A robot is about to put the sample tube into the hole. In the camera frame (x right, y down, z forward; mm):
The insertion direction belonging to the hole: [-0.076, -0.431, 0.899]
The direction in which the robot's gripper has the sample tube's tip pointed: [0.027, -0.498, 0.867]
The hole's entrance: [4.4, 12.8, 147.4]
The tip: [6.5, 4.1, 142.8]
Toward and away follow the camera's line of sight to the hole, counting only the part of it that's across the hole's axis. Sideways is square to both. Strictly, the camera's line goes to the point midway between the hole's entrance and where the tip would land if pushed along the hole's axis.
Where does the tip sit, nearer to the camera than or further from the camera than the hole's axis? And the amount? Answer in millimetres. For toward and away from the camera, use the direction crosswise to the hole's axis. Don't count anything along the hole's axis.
9 mm nearer
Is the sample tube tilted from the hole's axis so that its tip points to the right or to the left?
right
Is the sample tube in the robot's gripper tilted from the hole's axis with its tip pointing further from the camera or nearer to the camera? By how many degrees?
3° nearer
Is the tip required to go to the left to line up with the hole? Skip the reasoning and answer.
yes
